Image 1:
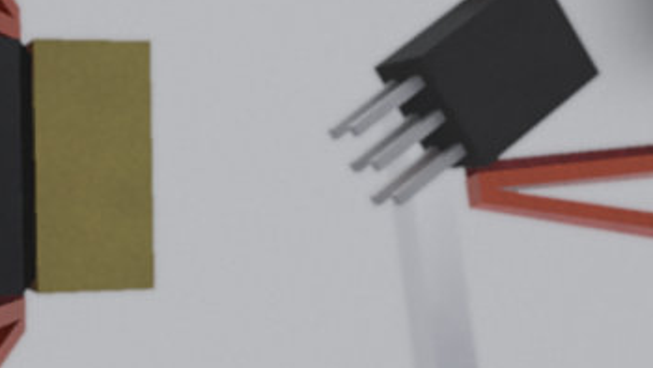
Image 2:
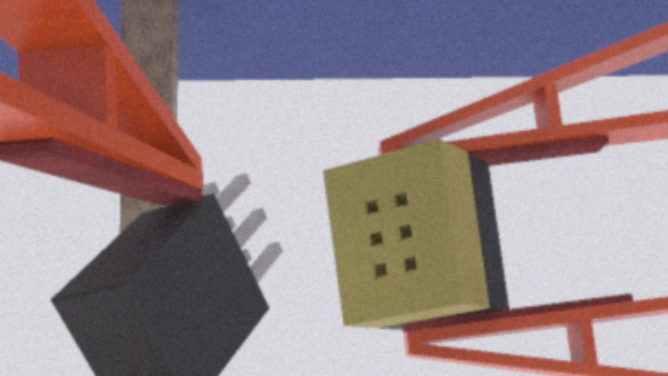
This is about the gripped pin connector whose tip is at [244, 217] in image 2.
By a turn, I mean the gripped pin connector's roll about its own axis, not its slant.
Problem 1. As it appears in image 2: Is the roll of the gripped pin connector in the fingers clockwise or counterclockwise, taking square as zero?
Counterclockwise
